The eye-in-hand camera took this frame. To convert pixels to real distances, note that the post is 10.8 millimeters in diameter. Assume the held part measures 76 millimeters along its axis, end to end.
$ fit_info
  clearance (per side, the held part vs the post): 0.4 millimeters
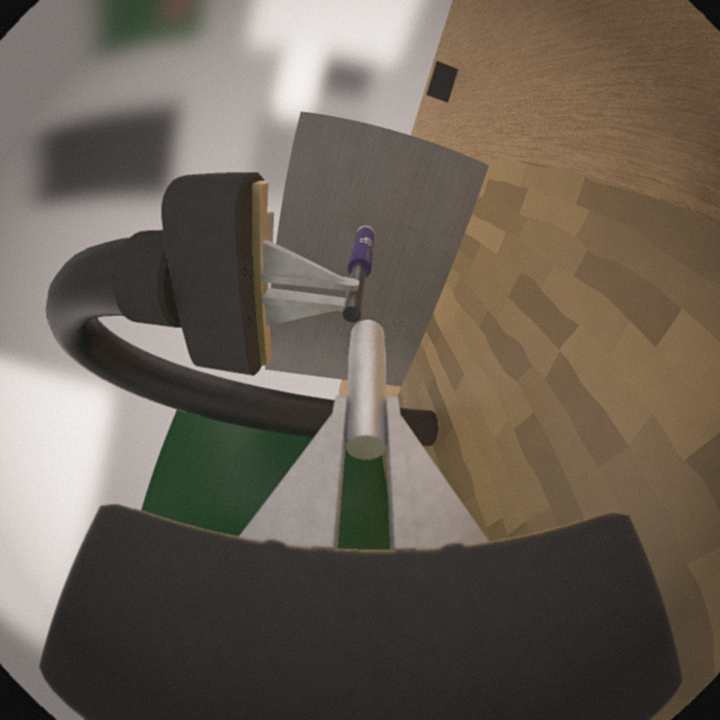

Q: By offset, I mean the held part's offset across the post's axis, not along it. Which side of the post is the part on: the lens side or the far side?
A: the far side

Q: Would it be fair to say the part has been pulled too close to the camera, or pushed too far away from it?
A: pushed

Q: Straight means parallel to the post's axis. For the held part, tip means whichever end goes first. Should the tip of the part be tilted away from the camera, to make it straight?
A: No

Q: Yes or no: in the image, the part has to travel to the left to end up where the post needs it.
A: Yes
